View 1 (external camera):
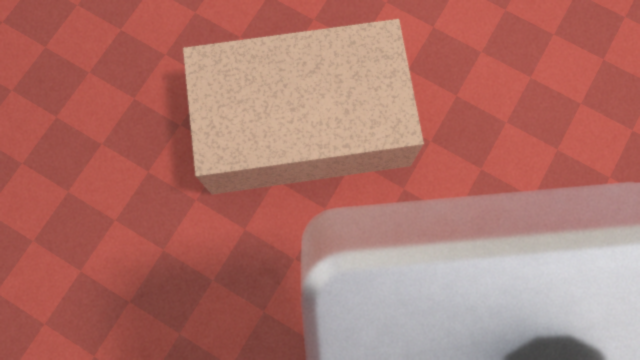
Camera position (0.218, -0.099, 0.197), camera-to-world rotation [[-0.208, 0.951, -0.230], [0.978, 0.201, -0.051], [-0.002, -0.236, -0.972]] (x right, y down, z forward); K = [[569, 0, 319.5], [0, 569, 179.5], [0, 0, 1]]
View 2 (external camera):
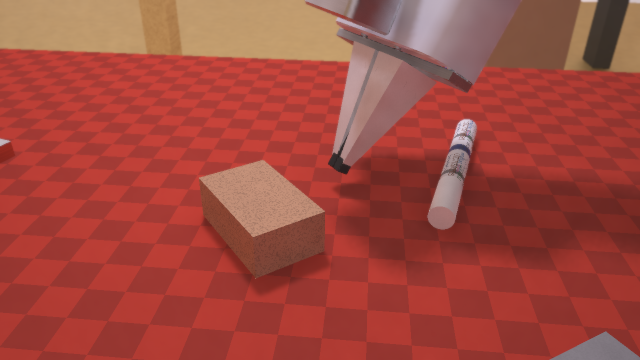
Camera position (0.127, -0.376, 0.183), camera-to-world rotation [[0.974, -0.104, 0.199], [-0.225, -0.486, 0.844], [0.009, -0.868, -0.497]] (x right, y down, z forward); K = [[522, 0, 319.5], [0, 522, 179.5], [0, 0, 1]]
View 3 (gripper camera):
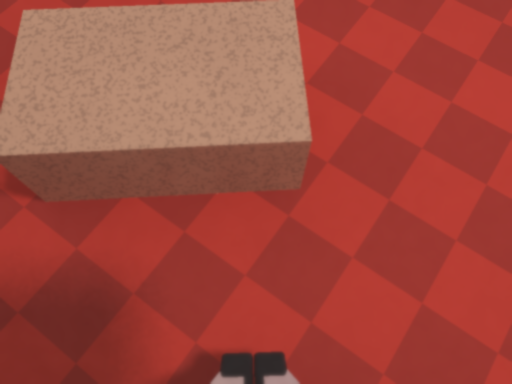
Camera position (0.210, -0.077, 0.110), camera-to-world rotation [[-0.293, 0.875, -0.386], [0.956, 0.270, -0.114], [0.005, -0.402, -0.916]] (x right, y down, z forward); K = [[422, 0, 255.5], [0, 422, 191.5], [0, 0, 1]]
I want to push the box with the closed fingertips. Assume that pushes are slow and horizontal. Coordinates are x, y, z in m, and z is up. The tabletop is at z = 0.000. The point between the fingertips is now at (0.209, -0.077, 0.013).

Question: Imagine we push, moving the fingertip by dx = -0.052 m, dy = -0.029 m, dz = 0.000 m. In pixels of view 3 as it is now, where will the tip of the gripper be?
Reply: (207, 134)

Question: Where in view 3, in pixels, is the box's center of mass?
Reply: (167, 103)

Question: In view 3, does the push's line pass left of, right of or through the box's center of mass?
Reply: Right of it

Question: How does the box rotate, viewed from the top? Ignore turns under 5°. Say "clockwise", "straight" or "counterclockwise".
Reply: counterclockwise
